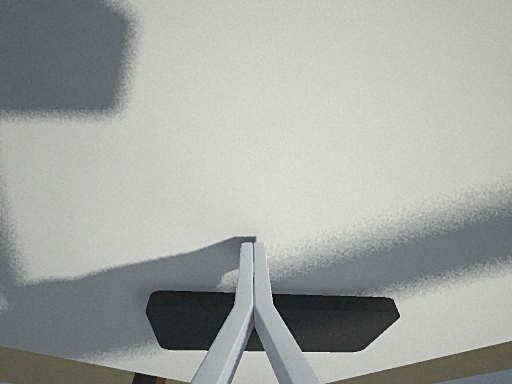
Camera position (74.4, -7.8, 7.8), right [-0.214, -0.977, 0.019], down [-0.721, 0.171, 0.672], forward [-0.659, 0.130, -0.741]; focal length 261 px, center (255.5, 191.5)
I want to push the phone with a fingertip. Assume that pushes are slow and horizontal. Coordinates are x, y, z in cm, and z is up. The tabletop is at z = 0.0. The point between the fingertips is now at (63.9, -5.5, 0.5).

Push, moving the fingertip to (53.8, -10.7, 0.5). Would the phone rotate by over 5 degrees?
Yes.

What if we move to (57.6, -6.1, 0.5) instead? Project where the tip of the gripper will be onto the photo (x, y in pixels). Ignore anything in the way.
(283, 310)
